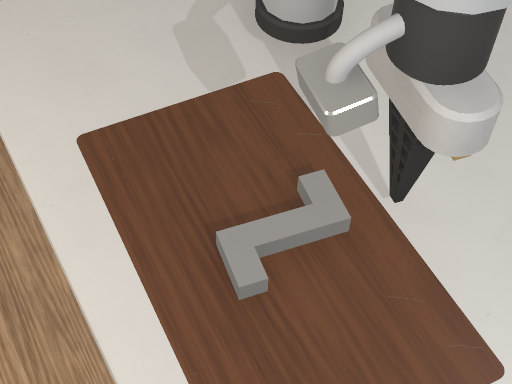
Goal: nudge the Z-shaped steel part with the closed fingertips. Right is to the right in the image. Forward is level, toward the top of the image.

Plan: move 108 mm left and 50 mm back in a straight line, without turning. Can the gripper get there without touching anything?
No.
